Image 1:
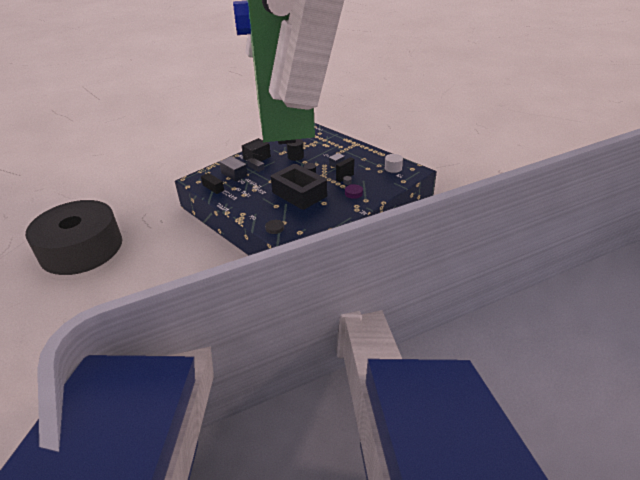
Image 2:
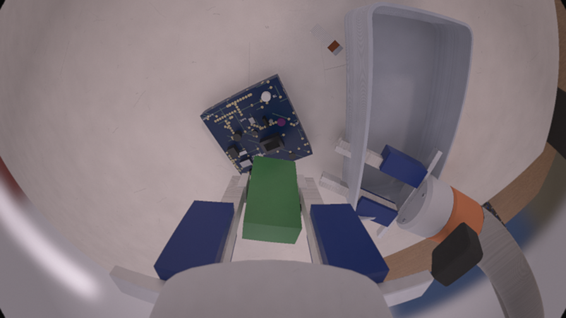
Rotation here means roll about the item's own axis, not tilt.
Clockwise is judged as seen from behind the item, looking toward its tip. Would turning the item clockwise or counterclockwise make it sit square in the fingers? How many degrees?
8° counterclockwise

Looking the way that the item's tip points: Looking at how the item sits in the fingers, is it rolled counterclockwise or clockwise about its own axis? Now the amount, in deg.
8° clockwise

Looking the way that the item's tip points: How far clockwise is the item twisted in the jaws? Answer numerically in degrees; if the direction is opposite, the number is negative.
8
